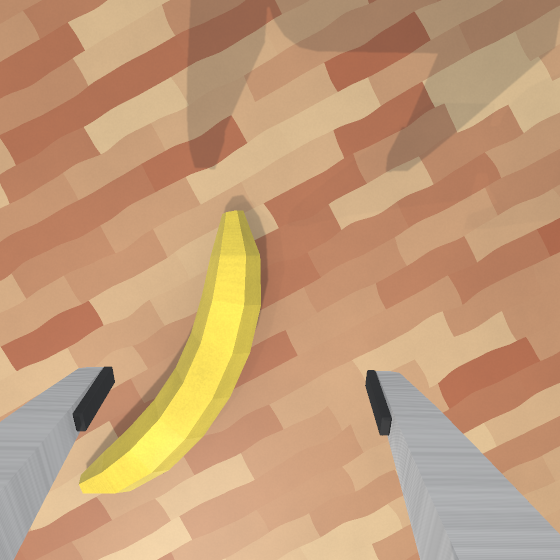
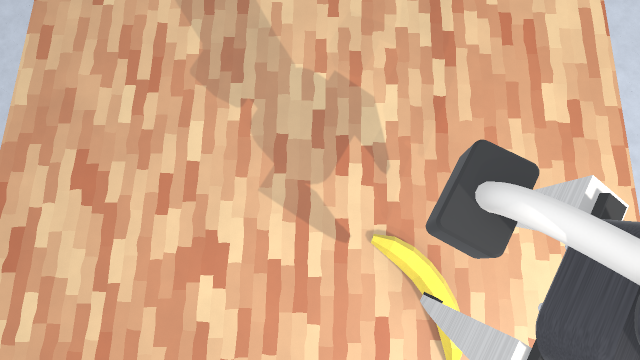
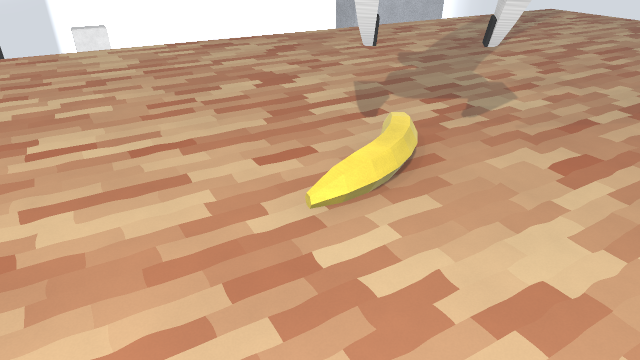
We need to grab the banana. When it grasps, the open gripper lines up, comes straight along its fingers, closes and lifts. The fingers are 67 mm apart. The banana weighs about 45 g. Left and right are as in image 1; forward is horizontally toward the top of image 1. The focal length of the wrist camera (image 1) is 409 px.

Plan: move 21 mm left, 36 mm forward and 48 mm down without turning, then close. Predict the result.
The fingers miss it, and close on air.

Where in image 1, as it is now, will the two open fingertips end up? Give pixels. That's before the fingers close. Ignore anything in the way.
(106, 242) and (284, 244)

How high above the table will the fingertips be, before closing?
26 mm
